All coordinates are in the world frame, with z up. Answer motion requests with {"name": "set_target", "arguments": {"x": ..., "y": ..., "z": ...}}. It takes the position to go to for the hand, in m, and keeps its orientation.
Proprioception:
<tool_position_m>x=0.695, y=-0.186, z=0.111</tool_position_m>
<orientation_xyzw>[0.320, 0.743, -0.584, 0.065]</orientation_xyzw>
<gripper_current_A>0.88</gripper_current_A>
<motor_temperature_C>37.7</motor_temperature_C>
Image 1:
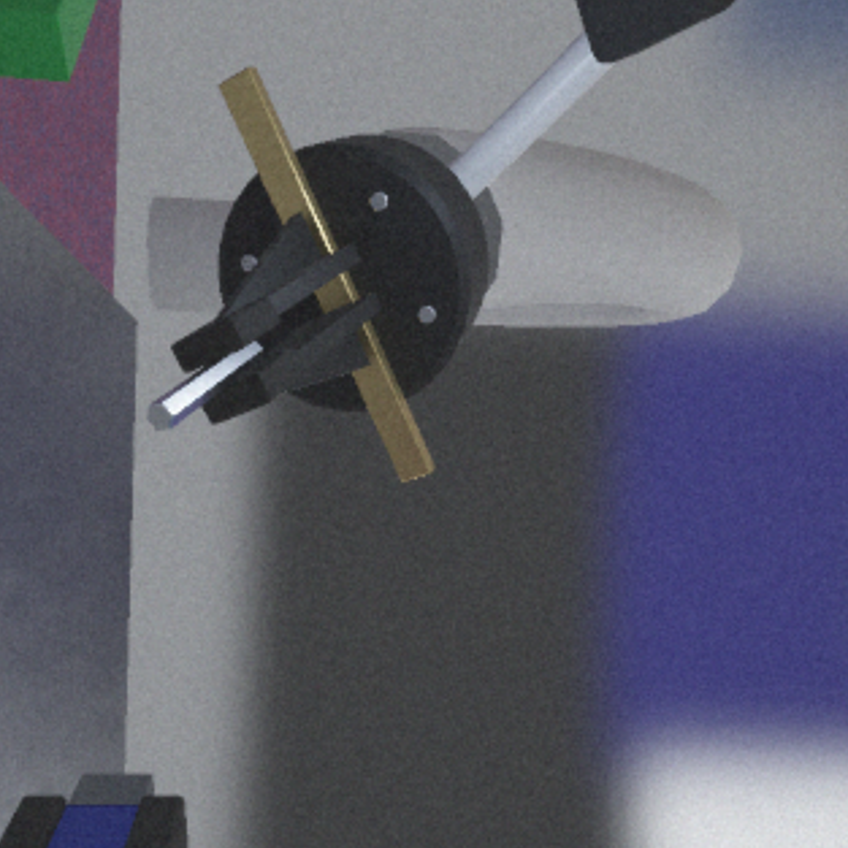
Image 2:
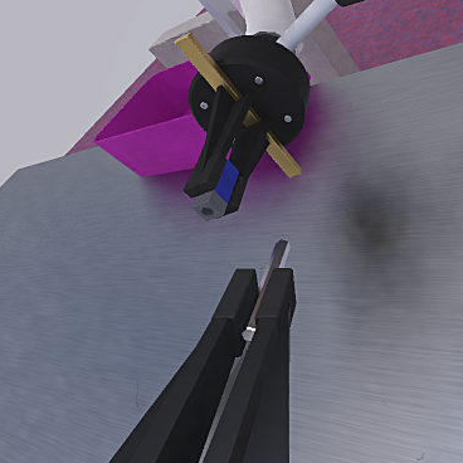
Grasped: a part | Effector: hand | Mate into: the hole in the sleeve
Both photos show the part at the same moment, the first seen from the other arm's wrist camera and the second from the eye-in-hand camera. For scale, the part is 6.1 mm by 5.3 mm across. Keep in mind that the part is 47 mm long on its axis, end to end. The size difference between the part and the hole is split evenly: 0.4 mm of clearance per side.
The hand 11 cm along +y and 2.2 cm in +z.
{"name": "set_target", "arguments": {"x": 0.695, "y": -0.076, "z": 0.133}}
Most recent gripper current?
0.88 A
